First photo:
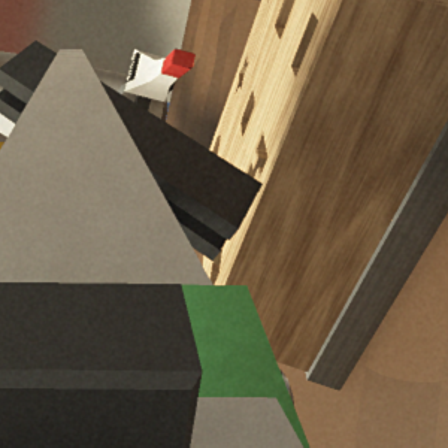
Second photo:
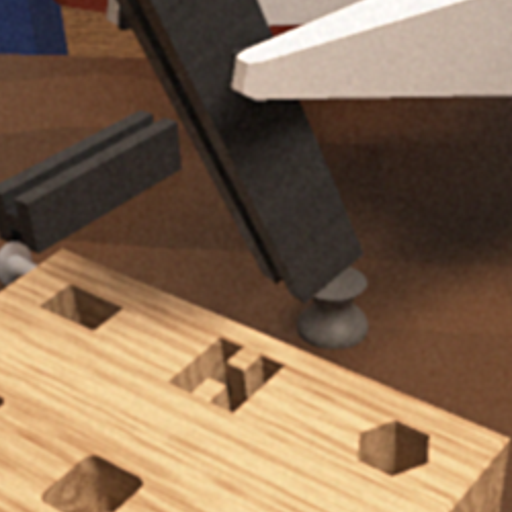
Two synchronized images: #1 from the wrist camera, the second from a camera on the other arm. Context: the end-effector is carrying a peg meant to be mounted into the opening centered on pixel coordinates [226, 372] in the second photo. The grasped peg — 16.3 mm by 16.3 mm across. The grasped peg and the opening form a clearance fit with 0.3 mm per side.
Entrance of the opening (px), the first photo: (255, 167)
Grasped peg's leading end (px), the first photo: (237, 222)
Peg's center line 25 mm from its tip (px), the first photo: (152, 165)
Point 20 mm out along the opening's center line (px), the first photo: (189, 149)
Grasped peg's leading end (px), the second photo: (312, 264)
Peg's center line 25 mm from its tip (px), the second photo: (265, 165)
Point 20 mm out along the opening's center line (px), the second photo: (213, 286)
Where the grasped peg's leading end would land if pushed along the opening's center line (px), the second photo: (313, 291)
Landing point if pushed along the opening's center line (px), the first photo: (264, 230)
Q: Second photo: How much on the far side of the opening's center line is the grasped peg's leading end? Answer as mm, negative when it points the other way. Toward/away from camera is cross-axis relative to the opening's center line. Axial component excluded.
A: 24.1
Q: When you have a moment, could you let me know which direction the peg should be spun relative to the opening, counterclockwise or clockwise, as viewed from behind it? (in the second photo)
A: Counterclockwise
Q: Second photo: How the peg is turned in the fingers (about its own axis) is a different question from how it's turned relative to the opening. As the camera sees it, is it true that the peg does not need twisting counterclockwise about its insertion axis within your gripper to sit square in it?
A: No
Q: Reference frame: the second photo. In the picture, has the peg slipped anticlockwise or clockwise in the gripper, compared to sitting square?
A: clockwise
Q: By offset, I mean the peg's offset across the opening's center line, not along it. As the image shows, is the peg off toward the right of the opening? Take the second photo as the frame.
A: Yes
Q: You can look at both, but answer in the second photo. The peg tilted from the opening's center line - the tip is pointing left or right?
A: Right
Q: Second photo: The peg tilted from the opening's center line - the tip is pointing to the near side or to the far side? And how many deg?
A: 4 deg to the far side
